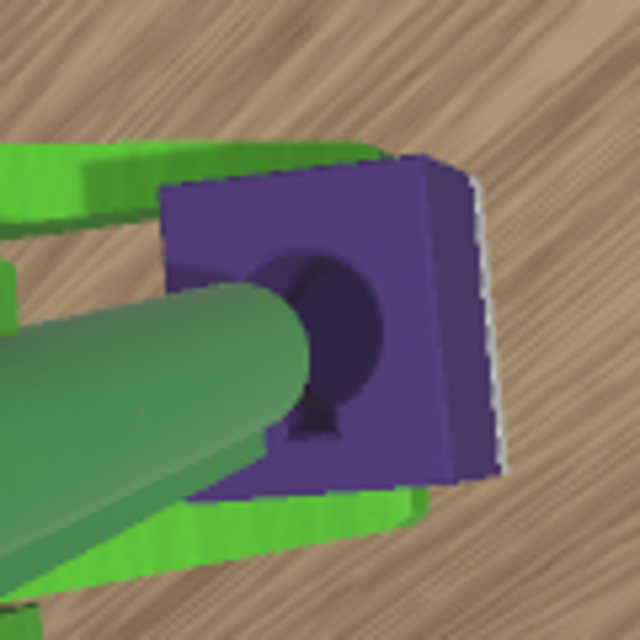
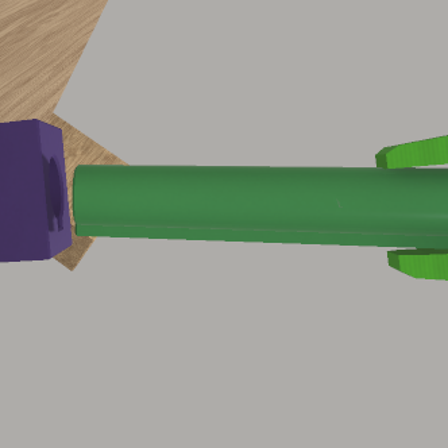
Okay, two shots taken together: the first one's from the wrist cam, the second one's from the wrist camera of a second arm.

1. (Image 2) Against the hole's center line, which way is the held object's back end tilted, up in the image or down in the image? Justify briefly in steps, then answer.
Tip at (76, 194)
50 mm back along its center line: (360, 200)
If it were straight, that would be at (362, 170)
The difference has a component of 30.2 px down in the image
At about 5.81 px/mm, that's 30.2 / 5.81 = 5.2 mm
Its back end leans asin(5.2 / 50) = 6° that way, so its tip points up in the image
Final answer: down
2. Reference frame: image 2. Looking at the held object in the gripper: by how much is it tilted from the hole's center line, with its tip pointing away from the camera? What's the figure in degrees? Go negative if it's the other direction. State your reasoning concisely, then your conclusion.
If it were straight, the held object would be seen about 80° from end-on
It's seen about 82° from end-on
Its back end leans 82 - 80 = 2° away from the camera, so its tip points towards the camera
Final answer: -2
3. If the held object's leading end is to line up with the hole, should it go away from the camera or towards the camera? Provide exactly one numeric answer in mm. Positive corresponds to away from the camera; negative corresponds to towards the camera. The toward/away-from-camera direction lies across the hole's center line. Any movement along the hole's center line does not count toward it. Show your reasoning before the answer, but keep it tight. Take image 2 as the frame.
Image 2: tip at (76, 194), hole at (56, 187)
Image 1: tip at (237, 357), hole at (300, 331)
Let g be the gap along the axis, d the offset away from image 2's camera, and s the offset downward in image 2
s ≈ 1.8 mm
In image 2 it looks 3.5 mm out along the axis: 0.98 g + 0.21 d = 3.5
In image 1 it looks 4.7 mm out along the axis: 0.27 g - 0.95 d - 0.17 s = 4.7
Solving: g = 4.4 mm, d = -4.0 mm
Final answer: 4.0
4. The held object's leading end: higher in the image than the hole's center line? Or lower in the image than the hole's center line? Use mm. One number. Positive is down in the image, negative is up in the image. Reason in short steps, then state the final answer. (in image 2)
Tip at (76, 194), hole at (56, 187)
Gap along the axis ≈ 4.5 mm
Pushed straight in, it lands at (53, 196)
Its miss has a component of 9.0 px down in the image
Scale that way ≈ 5.06 px/mm
Offset = 9.0 / 5.06 = 1.8 mm
Final answer: 1.8
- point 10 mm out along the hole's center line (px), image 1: (264, 327)
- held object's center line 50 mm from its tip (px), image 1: (16, 433)
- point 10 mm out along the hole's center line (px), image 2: (106, 183)
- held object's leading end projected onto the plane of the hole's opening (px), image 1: (254, 357)
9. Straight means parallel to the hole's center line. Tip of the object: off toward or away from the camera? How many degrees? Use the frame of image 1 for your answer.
Away, 3°
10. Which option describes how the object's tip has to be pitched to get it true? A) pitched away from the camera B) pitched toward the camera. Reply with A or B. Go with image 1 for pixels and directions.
B
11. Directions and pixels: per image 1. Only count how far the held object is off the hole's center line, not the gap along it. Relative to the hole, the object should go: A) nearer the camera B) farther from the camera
A
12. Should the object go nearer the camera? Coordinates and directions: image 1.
Yes
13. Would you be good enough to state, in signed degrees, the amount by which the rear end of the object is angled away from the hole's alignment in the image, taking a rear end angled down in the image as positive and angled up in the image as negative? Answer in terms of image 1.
+6°
